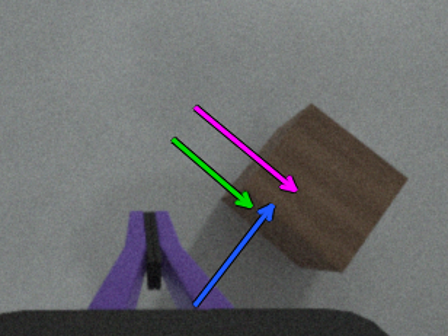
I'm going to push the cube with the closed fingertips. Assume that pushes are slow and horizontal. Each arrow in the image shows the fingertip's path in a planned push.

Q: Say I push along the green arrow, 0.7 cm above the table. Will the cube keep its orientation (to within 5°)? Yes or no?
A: No
